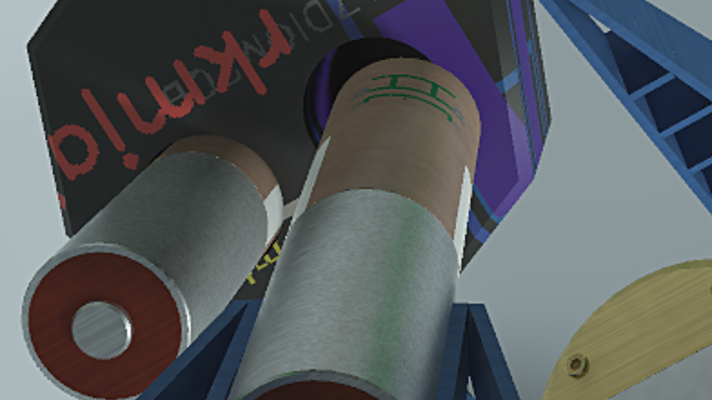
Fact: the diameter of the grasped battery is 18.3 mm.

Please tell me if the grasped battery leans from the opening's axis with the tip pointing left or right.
Left
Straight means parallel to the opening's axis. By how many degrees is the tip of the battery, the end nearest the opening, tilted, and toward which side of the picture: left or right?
3° to the left
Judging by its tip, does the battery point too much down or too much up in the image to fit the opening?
up
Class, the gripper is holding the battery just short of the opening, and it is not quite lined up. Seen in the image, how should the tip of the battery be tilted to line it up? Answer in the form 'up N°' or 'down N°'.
down 9°
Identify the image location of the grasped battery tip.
[406, 125]
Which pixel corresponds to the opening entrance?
[377, 110]
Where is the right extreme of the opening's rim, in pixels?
[452, 112]
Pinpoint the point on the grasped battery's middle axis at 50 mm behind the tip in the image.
[346, 361]
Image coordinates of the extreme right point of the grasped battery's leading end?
[480, 124]
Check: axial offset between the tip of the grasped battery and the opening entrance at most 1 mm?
No
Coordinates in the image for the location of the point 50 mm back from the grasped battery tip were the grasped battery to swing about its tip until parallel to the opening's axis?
[310, 281]
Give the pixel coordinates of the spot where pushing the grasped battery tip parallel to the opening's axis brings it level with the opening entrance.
[414, 112]
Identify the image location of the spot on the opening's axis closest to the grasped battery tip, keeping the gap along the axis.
[368, 123]
